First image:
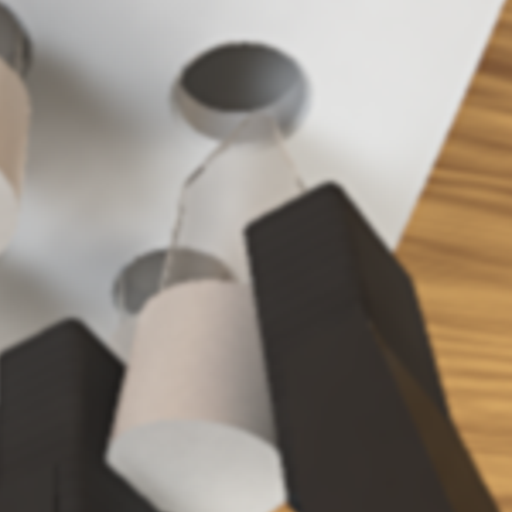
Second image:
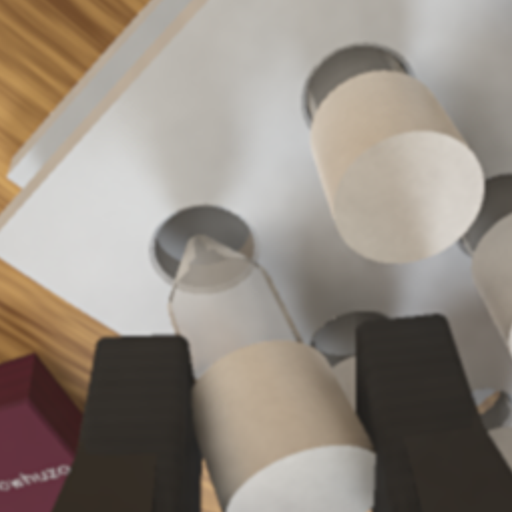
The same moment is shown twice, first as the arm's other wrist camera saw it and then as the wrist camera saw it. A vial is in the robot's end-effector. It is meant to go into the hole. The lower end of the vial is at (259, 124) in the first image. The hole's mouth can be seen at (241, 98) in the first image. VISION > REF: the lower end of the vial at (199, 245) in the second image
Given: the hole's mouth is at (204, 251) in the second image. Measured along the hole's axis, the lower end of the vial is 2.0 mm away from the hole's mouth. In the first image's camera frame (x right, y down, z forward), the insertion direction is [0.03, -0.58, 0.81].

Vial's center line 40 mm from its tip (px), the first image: (201, 461)
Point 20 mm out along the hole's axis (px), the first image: (252, 237)
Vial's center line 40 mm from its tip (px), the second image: (303, 491)
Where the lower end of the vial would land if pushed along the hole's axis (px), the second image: (198, 236)
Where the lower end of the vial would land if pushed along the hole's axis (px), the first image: (258, 111)

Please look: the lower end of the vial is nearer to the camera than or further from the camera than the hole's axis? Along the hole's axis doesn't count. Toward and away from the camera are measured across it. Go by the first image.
Further

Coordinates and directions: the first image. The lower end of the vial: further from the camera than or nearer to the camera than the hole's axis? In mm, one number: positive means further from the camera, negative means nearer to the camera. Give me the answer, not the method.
1.9

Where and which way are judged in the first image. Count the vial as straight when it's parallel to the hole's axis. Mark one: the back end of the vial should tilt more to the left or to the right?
right

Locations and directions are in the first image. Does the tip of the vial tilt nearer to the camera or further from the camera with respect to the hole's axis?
Nearer

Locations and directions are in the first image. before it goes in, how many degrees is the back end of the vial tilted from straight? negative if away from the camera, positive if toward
-3°

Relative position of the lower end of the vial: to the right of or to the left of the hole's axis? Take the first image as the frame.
Right

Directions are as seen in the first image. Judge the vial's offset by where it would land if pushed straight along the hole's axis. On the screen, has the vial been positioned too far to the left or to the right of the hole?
It has been positioned too far to the right.
